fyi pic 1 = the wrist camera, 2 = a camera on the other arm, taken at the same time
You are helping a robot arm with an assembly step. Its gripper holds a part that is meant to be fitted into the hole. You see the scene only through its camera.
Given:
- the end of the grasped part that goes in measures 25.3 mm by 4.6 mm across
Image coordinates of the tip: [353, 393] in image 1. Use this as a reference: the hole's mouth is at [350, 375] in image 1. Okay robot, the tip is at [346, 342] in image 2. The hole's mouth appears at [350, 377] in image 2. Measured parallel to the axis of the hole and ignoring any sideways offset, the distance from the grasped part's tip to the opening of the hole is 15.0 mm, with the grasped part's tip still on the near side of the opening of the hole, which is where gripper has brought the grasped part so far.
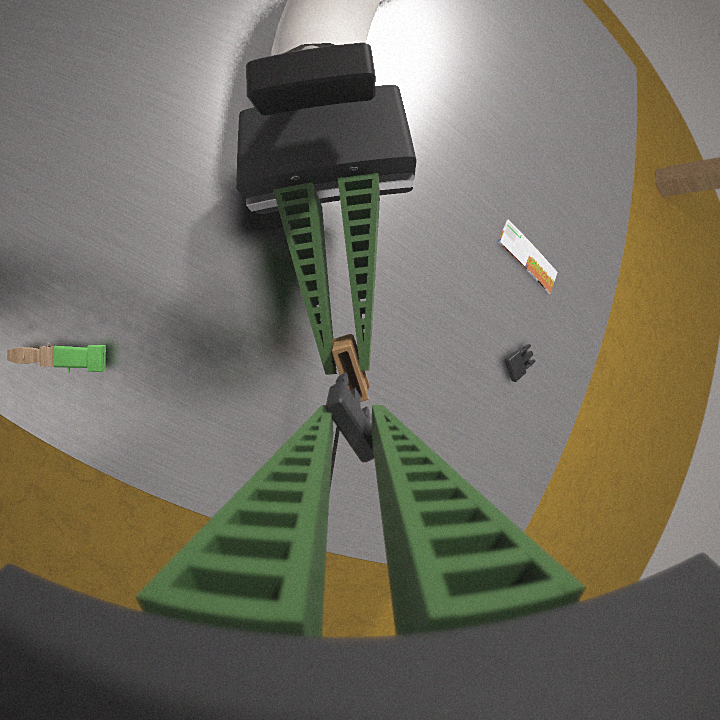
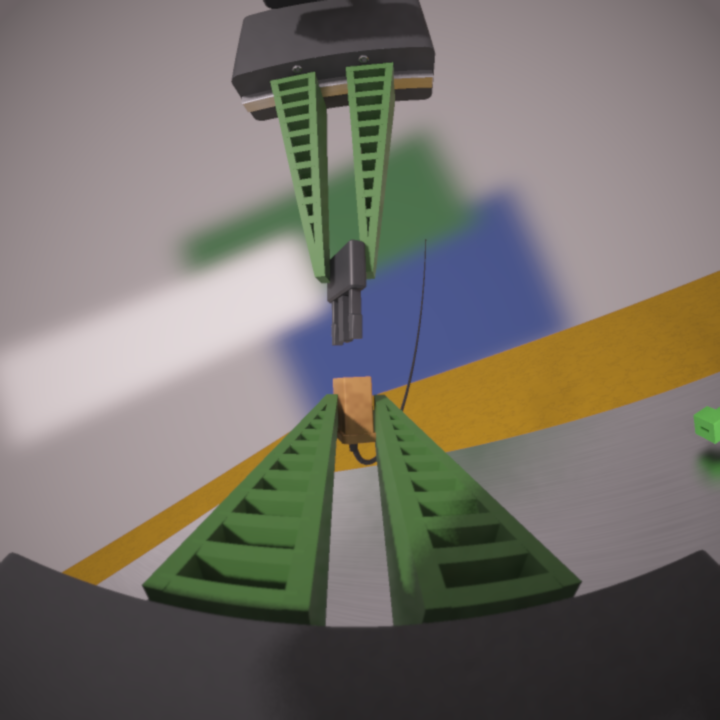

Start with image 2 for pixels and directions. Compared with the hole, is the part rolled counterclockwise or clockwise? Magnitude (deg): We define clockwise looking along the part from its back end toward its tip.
Counterclockwise, 13°
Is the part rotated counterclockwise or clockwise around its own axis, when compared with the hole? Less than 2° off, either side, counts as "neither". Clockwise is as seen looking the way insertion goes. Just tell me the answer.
Counterclockwise
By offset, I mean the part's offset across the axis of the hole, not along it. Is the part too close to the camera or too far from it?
Too far
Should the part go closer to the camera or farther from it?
Closer
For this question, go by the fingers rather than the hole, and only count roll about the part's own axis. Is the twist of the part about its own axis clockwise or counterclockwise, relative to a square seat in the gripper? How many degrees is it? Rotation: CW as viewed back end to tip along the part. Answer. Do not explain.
Counterclockwise, 31°
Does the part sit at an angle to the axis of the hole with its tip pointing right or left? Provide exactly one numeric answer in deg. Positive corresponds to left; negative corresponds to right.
1
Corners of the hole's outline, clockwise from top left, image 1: [337, 353], [347, 350], [363, 397], [352, 400]
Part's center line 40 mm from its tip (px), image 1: [352, 432]
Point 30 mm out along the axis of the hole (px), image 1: [350, 395]
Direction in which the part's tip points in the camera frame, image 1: [0.00, -0.30, 0.96]
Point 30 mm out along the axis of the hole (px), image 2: [347, 304]
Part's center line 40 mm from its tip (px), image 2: [344, 252]
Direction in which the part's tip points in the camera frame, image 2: [0.02, 1.00, -0.07]
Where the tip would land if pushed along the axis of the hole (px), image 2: [347, 377]
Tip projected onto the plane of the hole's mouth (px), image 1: [353, 384]
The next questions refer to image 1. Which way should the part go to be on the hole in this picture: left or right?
left
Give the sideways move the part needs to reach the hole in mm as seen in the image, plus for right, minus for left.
-1.7 mm
